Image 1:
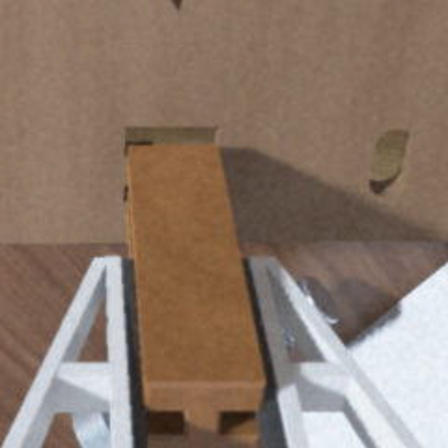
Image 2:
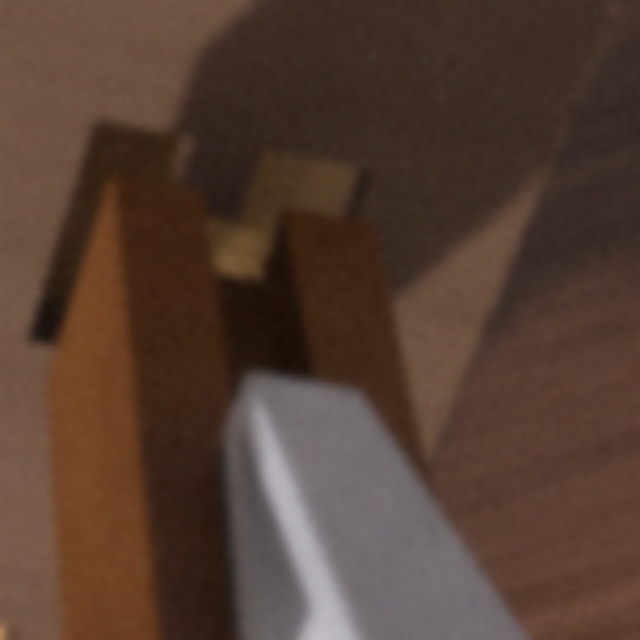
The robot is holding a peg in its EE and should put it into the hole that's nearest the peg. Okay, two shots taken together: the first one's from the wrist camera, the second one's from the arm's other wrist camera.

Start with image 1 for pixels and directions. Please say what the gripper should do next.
It's lined up and straight, so push it straight in.
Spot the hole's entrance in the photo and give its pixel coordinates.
[170, 165]
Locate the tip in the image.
[170, 178]
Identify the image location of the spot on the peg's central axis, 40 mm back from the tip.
[197, 389]
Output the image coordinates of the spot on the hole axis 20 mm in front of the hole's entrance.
[182, 254]
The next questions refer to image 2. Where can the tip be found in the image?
[206, 298]
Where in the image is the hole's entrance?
[195, 257]
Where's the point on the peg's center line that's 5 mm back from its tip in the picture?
[214, 361]
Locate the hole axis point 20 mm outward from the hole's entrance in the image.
[231, 525]
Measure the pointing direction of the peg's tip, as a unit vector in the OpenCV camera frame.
[0.02, -0.53, 0.85]
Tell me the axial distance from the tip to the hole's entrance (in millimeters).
2.9 mm
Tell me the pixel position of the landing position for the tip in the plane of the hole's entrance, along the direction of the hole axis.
[201, 262]
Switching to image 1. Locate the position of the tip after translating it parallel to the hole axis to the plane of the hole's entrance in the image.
[169, 167]
